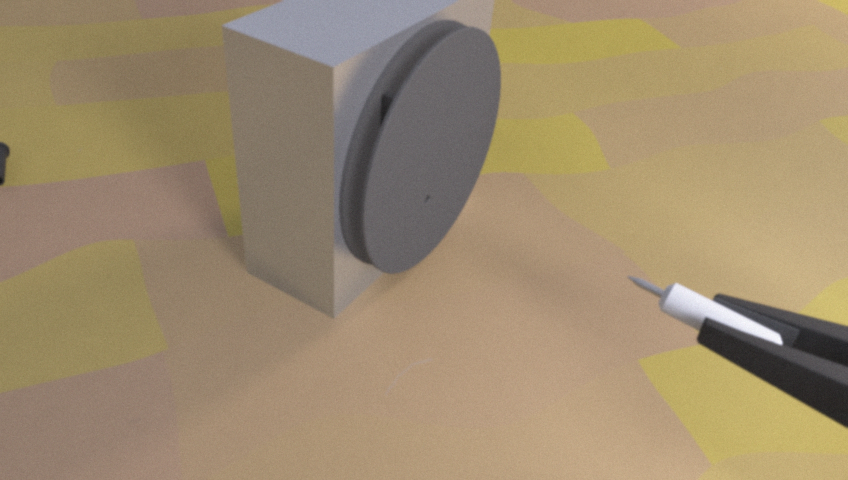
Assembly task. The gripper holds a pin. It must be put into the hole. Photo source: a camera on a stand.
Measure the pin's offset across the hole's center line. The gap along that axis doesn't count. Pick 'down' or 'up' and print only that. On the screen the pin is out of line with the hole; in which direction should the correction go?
down
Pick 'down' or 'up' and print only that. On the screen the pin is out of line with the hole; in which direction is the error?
up
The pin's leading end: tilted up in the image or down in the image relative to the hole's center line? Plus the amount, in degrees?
Up, 4°
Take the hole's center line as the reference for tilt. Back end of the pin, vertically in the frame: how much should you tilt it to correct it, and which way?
4°, up
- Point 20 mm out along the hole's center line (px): (472, 219)
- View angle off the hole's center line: 67°
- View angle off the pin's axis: 84°
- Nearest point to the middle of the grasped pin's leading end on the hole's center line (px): (626, 285)
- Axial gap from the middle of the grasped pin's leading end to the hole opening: 81.4 mm
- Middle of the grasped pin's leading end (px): (627, 276)
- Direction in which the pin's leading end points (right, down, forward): [-0.82, -0.45, 0.36]
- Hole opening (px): (427, 199)
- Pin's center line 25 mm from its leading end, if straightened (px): (701, 307)
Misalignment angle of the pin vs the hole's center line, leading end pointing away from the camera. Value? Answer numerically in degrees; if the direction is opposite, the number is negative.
0
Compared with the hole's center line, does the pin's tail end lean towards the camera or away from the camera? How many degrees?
0°
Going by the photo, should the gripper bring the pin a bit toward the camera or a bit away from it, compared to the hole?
A bit away from the camera, 8.8 mm.
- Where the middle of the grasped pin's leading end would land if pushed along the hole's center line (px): (422, 188)
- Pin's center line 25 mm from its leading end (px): (698, 312)
